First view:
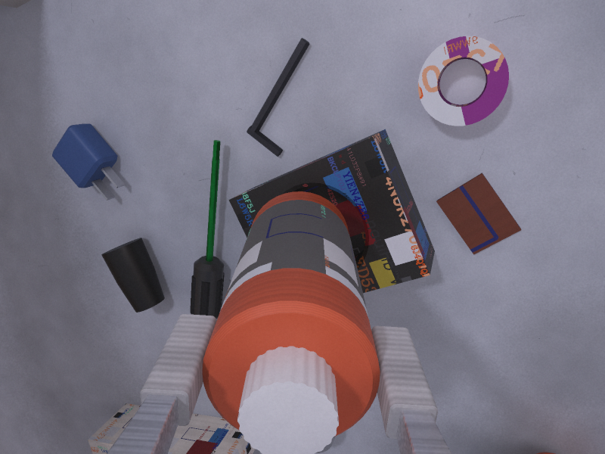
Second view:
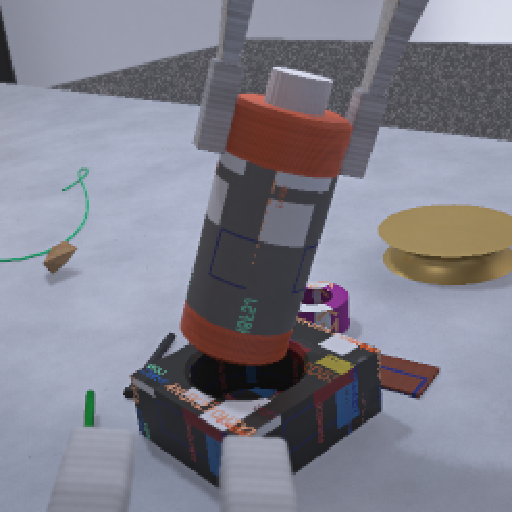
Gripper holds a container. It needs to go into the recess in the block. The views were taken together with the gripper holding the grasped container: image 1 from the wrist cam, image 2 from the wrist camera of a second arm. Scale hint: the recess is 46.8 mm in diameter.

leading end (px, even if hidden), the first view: [299, 237]
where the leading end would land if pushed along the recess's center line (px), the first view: [307, 229]
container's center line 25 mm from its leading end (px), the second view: [247, 284]
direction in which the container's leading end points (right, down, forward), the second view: [-0.21, 0.91, 0.35]
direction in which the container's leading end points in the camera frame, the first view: [0.02, -0.35, 0.93]
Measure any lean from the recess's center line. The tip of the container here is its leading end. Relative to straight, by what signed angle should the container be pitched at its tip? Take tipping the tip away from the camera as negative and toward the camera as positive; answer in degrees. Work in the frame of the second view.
-3°
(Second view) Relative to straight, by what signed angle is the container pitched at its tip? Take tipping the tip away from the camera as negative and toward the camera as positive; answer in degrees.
+3°
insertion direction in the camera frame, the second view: [0.12, 0.91, 0.41]
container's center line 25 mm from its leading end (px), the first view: [298, 261]
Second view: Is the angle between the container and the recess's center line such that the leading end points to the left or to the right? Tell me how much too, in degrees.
19 degrees left
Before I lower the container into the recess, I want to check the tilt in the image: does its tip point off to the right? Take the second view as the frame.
No
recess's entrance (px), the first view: [316, 235]
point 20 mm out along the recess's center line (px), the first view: [301, 250]
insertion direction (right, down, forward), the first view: [0.35, -0.31, 0.89]
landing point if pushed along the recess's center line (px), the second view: [235, 364]
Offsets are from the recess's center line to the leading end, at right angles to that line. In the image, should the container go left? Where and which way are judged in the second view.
No
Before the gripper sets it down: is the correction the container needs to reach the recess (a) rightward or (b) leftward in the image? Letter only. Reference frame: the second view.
a
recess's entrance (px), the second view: [246, 364]
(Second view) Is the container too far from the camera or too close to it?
Too far from the camera, by 1 mm.
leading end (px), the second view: [232, 340]
